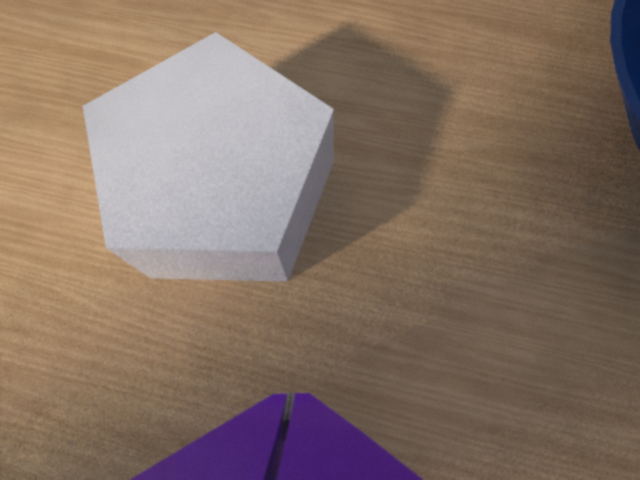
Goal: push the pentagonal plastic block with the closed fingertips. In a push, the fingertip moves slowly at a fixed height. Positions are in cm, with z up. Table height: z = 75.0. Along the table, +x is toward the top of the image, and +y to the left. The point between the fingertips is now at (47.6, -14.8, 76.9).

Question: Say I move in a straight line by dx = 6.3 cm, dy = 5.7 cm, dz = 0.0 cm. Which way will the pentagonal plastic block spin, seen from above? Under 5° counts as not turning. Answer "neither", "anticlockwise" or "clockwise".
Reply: clockwise

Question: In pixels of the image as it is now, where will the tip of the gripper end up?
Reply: (129, 210)

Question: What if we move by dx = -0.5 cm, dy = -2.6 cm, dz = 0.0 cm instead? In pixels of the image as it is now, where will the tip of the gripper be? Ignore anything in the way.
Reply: (377, 421)

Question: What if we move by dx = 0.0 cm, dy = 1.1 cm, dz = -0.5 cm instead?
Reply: (257, 402)

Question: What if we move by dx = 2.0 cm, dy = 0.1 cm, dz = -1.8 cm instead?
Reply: (295, 341)

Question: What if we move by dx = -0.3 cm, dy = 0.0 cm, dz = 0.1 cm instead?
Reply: (291, 411)

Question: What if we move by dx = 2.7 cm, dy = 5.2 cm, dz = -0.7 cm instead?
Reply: (139, 316)
